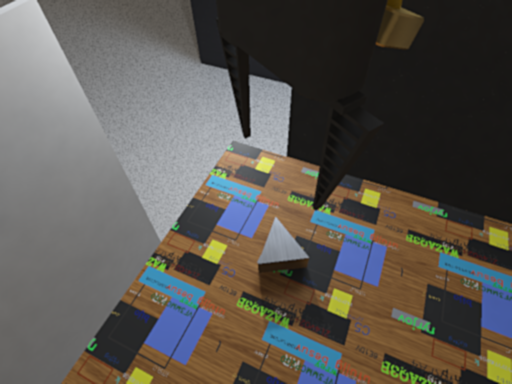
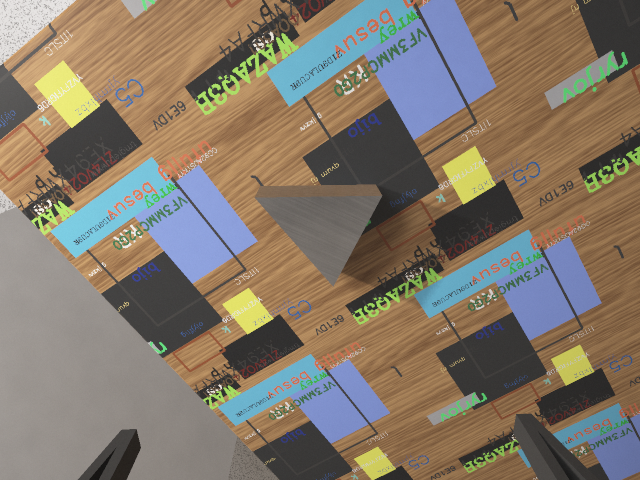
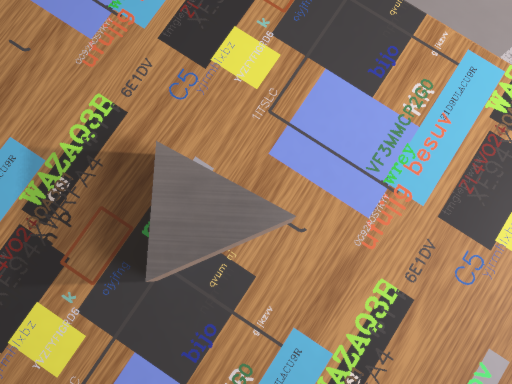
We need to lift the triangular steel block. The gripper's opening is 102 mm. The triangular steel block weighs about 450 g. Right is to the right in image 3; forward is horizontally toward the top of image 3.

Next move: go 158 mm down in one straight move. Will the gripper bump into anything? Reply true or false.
false
